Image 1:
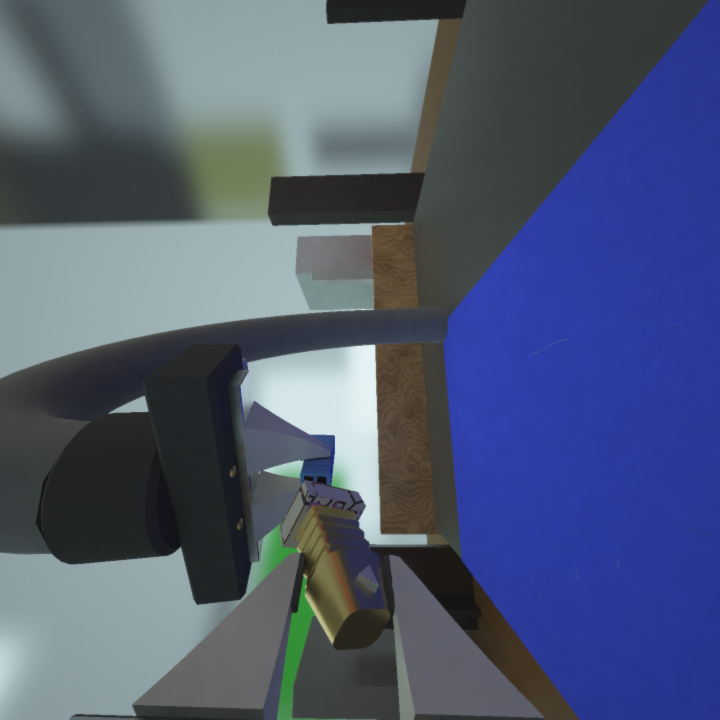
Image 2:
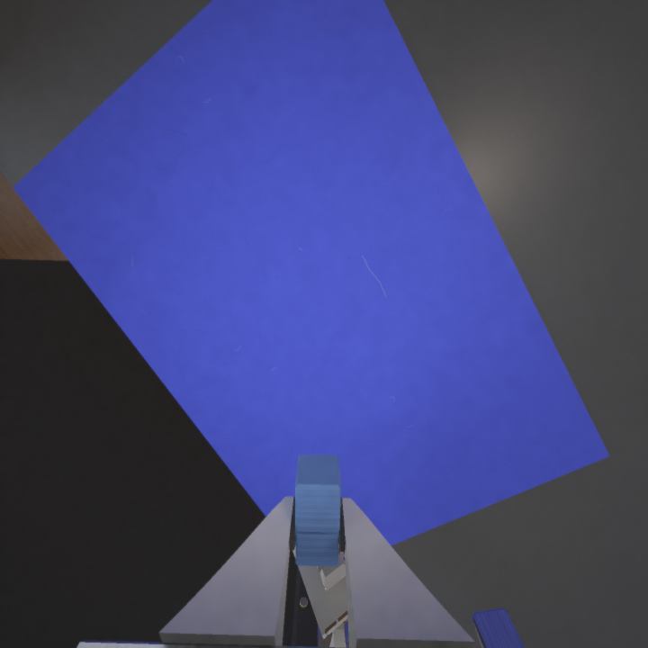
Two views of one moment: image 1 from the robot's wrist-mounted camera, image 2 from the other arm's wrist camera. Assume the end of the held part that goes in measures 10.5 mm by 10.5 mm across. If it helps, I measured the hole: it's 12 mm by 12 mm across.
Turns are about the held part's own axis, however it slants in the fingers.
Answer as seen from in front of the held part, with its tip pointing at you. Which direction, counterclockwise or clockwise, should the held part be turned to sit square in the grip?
clockwise

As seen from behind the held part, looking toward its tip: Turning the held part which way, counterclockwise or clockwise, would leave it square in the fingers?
counterclockwise

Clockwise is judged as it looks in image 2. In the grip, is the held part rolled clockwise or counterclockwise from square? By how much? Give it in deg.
counterclockwise, 27 degrees

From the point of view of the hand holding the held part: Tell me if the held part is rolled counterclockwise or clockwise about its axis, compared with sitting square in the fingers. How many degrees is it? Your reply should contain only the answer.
clockwise, 27 degrees
